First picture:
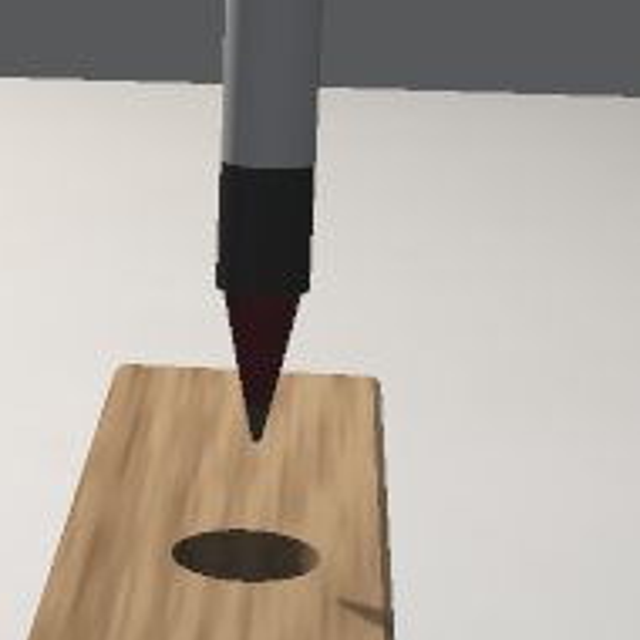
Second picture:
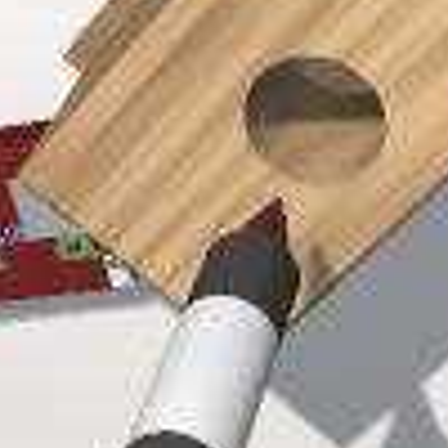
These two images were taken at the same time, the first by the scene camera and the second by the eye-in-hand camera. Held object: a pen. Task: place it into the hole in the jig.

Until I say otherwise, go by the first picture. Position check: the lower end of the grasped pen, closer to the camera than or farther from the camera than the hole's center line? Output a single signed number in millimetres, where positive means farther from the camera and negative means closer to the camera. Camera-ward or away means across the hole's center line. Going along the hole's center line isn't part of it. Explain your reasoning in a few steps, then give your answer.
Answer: The first picture: leading end at [256, 440], hole at [245, 555]
The second picture: leading end at [278, 201], hole at [314, 121]
Let g be the gap along the axis, d the offset away from the first picture's camera, and s the offset to the right in the first picture
s ≈ 0.5 mm
In the first picture it looks 9.8 mm out along the axis: 0.94 g + 0.35 d = 9.8
In the second picture it looks 7.7 mm out along the axis: 0.43 g - 0.84 d + 0.32 s = 7.7
Solving: g = 11.6 mm, d = -3.1 mm
So: -3.1
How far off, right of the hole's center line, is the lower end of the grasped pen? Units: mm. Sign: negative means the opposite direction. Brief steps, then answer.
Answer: Leading end at [256, 440], hole at [245, 555]
Gap along the axis ≈ 11.6 mm
Pushed straight in, it lands at [251, 567]
Its miss has a component of 5.8 px right
Scale that way ≈ 11.37 px/mm
Offset = 5.8 / 11.37 = 0.5 mm
So: 0.5
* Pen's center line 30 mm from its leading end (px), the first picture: [270, 98]
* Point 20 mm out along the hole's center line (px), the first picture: [254, 337]
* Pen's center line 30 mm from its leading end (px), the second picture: [213, 376]
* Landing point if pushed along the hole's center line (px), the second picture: [298, 147]
